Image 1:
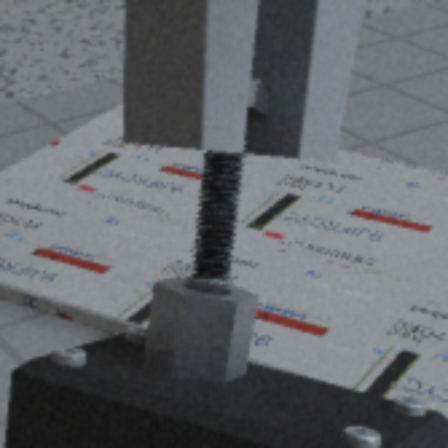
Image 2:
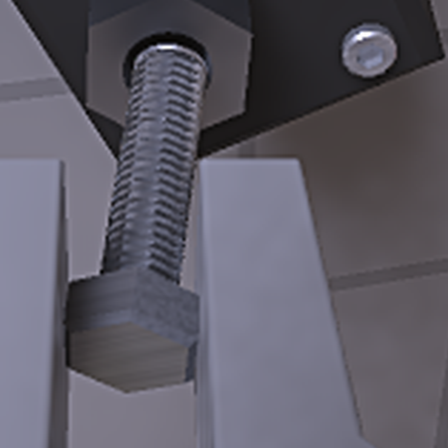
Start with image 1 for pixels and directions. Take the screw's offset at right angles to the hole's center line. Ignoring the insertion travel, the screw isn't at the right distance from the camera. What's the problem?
It's too close to the camera.
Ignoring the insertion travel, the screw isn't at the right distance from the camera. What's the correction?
Move it farther from the camera.
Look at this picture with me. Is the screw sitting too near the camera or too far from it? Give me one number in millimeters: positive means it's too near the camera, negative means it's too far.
+1 mm
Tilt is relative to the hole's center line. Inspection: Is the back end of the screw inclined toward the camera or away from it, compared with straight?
The back end is inclined 15° away from the camera.
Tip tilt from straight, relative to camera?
15° toward the camera.
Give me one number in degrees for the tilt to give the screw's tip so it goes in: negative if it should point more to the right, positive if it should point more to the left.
+3°
